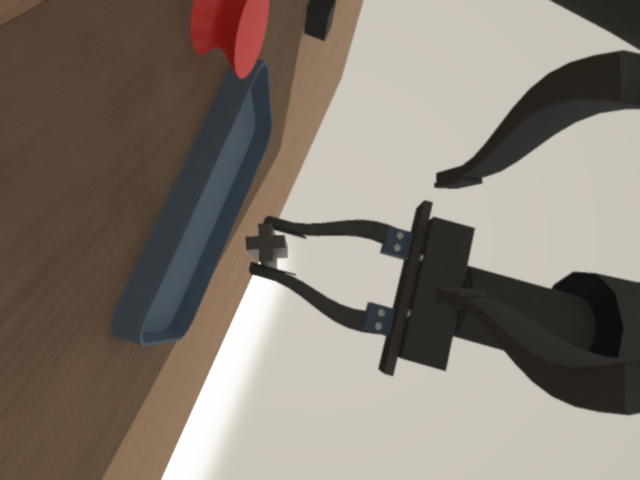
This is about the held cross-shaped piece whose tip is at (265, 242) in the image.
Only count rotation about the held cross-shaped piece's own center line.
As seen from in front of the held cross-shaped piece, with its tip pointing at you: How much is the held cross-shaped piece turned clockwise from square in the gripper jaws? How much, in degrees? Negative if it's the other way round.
-19
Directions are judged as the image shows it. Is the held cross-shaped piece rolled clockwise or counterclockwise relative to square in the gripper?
Counterclockwise
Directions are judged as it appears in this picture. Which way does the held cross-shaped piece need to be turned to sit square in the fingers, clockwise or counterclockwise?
Clockwise
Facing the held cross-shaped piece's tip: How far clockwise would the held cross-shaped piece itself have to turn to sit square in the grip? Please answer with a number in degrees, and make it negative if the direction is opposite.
19
